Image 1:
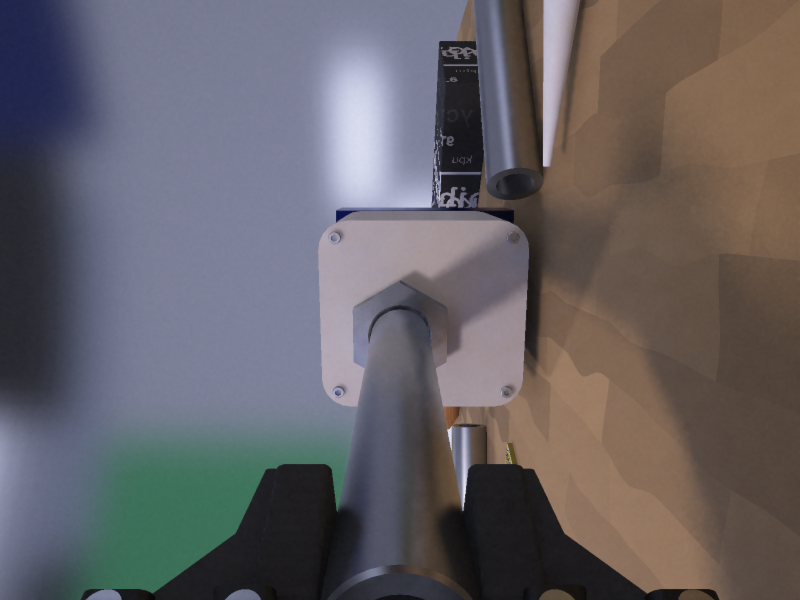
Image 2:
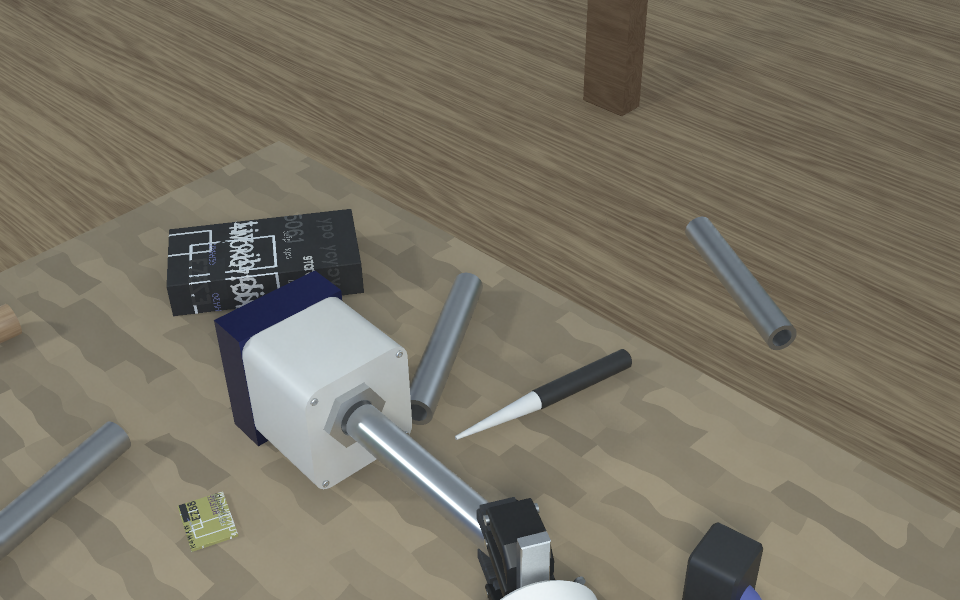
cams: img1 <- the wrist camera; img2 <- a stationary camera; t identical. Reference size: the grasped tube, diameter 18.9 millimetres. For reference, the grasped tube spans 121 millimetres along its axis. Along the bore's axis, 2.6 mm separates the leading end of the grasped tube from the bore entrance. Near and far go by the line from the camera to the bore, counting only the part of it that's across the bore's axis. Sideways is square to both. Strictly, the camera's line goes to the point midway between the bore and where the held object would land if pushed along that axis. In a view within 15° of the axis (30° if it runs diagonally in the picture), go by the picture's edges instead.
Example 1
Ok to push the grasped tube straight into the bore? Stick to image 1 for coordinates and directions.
Yes. It's lined up and straight, so slide it straight in.
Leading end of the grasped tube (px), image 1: (400, 338)
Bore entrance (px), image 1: (400, 336)
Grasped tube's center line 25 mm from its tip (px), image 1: (400, 362)
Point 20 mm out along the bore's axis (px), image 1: (400, 355)
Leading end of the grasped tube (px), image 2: (361, 420)
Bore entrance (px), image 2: (358, 417)
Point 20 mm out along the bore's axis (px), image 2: (382, 438)
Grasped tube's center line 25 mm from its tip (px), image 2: (392, 446)
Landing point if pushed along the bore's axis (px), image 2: (358, 417)
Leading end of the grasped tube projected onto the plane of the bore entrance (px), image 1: (400, 335)
